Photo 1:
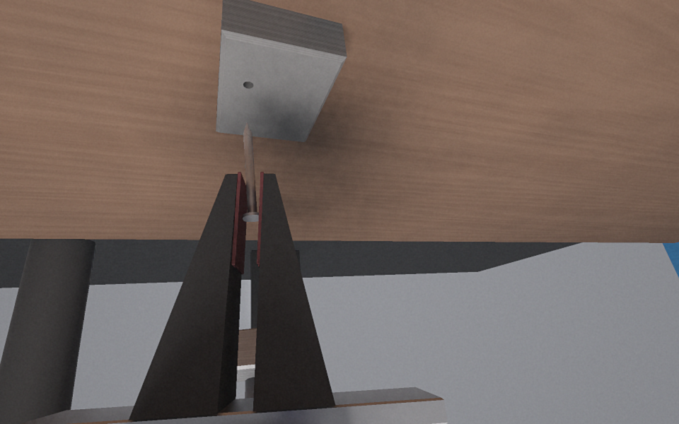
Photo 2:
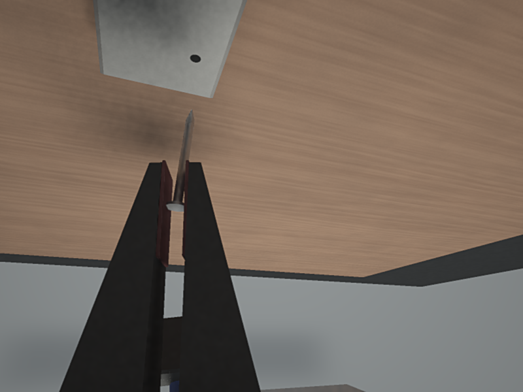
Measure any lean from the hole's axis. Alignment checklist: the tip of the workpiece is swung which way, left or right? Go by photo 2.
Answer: right
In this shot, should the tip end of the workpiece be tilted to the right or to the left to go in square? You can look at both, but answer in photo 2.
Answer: It should be tilted to the left.
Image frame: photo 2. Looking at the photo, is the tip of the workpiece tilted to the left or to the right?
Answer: To the right.
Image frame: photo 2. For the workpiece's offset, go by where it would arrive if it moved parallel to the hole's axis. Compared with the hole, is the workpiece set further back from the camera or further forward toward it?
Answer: Further back
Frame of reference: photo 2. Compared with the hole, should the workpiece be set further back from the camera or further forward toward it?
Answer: Further forward
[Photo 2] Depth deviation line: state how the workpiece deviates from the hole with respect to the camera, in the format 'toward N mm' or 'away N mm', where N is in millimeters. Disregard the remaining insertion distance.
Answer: away 3.4 mm
